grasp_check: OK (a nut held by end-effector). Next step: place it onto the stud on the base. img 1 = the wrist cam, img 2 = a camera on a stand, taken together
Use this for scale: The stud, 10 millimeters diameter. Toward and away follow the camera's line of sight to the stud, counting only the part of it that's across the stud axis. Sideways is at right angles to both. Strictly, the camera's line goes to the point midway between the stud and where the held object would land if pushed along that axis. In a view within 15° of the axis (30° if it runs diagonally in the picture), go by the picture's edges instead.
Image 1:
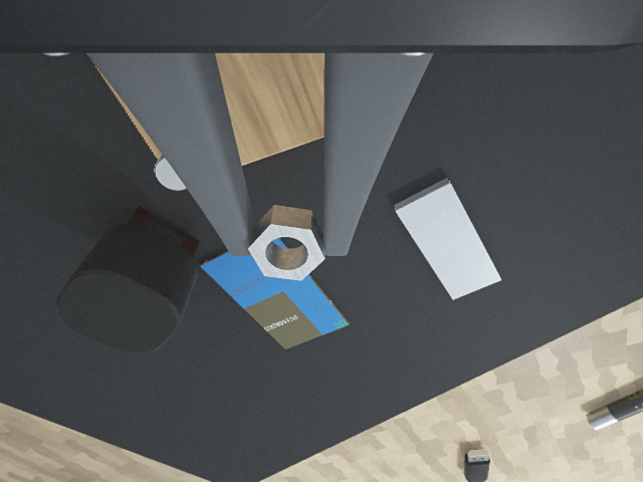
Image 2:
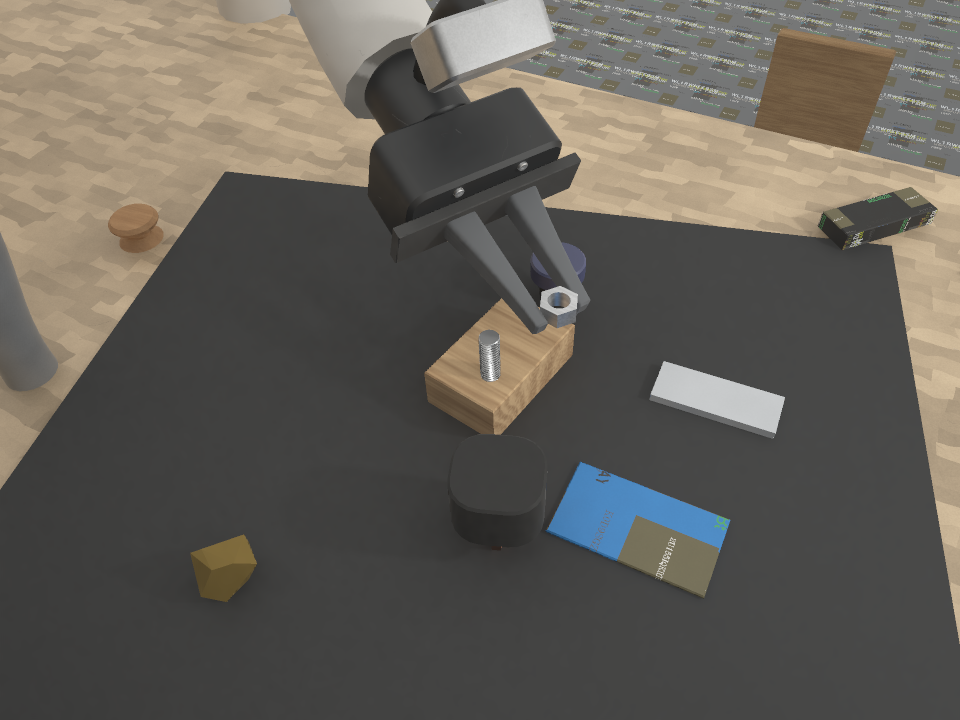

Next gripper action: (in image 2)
Shift the nut 31.0 mm left and 6.8 mm towards the camera. Then slide it straight on.
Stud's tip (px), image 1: (173, 174)
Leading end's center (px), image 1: (289, 233)
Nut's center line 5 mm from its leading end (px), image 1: (287, 245)
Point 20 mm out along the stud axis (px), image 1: (146, 219)
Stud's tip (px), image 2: (489, 337)
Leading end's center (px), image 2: (558, 313)
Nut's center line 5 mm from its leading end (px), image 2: (558, 305)
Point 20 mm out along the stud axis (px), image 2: (488, 305)
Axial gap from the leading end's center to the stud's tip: 8.4 mm
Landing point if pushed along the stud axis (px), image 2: (557, 326)
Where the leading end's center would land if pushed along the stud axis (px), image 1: (291, 214)
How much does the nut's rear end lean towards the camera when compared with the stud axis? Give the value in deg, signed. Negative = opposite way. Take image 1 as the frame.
0.2
